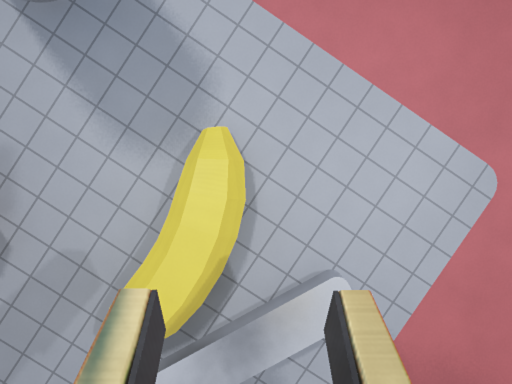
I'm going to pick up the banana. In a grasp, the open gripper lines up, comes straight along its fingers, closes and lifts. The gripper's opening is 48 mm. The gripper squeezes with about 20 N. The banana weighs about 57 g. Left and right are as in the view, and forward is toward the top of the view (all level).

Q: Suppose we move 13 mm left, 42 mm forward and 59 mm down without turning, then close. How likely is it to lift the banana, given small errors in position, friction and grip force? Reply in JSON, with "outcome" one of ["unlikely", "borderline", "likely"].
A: {"outcome": "borderline"}

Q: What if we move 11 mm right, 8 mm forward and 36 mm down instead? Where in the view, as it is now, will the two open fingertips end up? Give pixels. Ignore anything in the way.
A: [213, 253] and [336, 254]

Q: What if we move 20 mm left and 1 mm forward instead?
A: [93, 306] and [260, 306]

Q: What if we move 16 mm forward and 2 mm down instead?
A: [163, 254] and [326, 256]

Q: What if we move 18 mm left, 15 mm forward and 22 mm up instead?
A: [59, 282] and [271, 283]

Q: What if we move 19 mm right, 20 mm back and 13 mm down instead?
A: [230, 354] and [375, 354]
